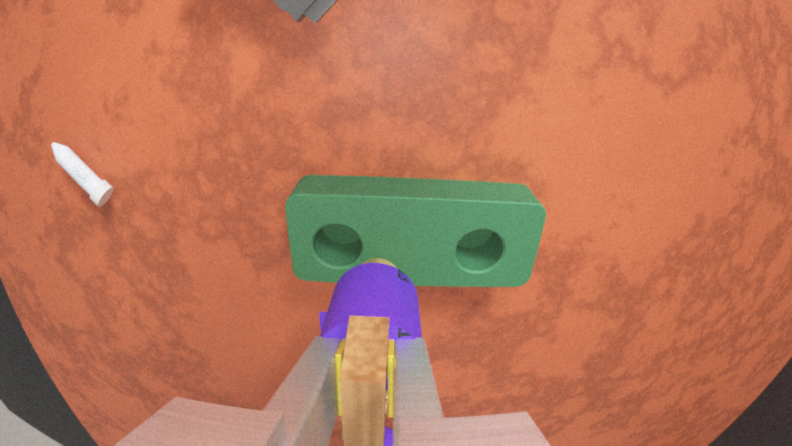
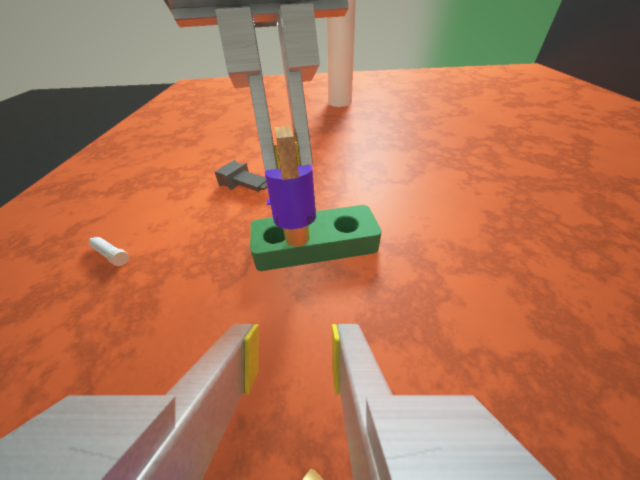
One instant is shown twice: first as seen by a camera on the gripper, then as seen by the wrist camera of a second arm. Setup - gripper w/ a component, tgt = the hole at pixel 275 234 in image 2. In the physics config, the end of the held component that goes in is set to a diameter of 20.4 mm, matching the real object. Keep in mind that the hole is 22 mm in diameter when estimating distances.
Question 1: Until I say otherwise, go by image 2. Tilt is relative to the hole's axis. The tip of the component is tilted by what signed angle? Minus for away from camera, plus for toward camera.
+10°

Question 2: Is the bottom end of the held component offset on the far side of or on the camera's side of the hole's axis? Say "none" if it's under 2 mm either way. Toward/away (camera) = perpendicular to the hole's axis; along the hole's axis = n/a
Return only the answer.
Camera's side

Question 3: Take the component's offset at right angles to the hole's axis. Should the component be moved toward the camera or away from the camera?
away from the camera
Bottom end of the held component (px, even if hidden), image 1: (377, 277)
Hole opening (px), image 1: (336, 247)
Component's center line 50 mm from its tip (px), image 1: (371, 345)
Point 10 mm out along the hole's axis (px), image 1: (333, 260)
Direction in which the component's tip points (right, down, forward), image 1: [0.00, -0.31, 0.95]
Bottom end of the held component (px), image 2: (297, 239)
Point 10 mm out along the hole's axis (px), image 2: (273, 225)
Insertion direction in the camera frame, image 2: [0.04, 0.73, 0.69]
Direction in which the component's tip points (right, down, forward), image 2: [0.07, 0.83, 0.55]
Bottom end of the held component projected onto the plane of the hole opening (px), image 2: (298, 241)
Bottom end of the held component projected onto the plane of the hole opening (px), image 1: (377, 274)
